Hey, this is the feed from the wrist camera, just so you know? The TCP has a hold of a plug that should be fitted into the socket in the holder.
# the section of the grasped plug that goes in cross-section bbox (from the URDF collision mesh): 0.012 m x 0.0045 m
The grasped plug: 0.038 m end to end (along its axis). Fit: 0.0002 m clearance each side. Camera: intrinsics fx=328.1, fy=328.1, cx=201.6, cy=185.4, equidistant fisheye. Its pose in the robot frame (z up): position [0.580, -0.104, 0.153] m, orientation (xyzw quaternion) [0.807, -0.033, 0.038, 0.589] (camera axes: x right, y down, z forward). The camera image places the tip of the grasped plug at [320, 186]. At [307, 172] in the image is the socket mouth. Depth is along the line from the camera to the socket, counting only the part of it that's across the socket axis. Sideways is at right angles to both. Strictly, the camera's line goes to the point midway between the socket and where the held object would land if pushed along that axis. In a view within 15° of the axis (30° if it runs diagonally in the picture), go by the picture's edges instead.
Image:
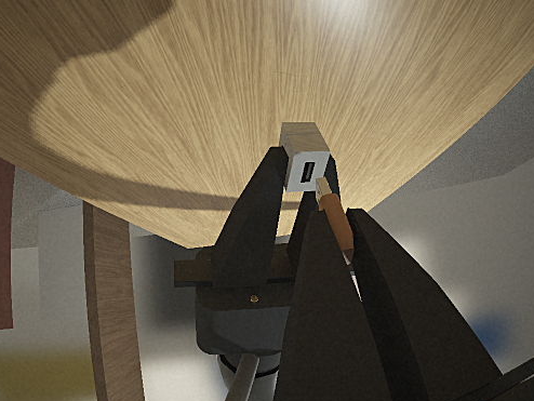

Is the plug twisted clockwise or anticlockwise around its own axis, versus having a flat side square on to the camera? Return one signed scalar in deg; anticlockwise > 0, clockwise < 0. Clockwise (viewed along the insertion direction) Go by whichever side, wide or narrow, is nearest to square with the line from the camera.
-16

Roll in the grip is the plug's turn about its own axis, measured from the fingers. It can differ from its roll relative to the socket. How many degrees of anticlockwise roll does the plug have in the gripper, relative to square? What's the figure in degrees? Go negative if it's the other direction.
+12

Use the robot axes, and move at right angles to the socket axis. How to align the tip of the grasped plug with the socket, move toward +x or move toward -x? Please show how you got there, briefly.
Move to the right ≈ -2.8 mm, along [0.89, 0.41, -0.18]
Move away from the viewer ≈ -3.6 mm, along [0.45, -0.78, 0.44]
x: -2.8 × 0.89 + -3.6 × 0.45 = -4.1 mm
Answer: -x

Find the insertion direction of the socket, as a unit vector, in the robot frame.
[0.04, -0.47, -0.88]

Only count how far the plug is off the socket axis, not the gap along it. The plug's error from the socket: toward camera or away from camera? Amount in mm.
Away from camera, 3.6 mm.

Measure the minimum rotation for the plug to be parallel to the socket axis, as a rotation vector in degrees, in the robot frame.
[-1, 1, -1]

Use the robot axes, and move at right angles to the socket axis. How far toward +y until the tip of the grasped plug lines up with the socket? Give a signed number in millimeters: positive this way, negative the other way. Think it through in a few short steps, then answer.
Move to the right ≈ -2.8 mm, along [0.89, 0.41, -0.18]
Move away from the viewer ≈ -3.6 mm, along [0.45, -0.78, 0.44]
y: -2.8 × 0.41 + -3.6 × -0.78 = 1.7 mm
Answer: +1.7

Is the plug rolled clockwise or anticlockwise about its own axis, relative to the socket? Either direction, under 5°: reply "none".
Anticlockwise

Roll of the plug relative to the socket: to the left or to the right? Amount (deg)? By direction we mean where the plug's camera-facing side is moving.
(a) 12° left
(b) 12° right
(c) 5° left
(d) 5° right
a

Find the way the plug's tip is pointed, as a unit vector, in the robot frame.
[0.06, -0.47, -0.88]

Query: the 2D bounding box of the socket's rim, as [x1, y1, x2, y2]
[300, 162, 315, 182]

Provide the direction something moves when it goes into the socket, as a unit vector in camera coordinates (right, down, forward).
[-0.05, -0.69, 0.72]

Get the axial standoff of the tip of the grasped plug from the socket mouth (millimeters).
7.7 mm

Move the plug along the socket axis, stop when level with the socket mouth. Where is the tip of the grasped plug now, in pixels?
[315, 175]

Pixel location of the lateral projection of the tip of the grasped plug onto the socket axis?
[312, 184]
